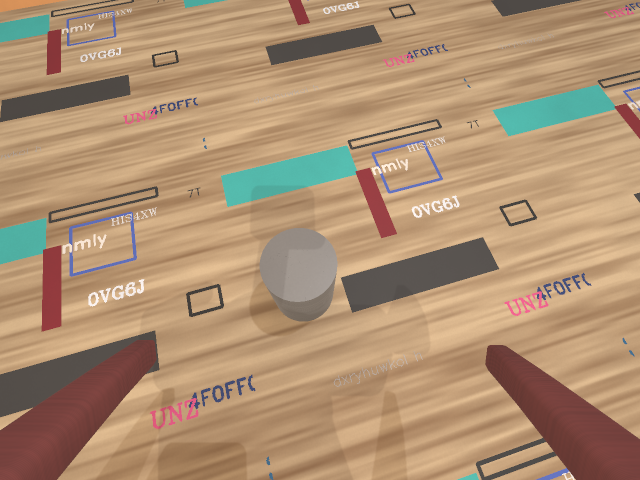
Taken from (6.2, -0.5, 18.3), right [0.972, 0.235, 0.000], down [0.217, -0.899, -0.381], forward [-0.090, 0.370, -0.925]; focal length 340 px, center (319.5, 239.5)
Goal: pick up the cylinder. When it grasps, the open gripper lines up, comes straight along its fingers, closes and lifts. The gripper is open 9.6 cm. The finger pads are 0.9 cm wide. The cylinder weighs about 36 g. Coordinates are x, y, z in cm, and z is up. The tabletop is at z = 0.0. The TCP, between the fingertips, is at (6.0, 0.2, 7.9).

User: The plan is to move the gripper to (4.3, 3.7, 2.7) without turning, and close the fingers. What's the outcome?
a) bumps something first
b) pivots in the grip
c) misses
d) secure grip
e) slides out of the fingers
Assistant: d

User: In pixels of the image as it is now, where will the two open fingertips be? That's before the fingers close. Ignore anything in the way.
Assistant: (201, 275) and (402, 277)

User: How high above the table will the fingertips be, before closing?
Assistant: 2.7 cm

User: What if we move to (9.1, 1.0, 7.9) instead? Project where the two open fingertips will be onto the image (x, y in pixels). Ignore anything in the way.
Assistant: (265, 348) and (595, 353)

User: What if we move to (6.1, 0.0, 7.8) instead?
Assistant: (157, 357) and (485, 362)
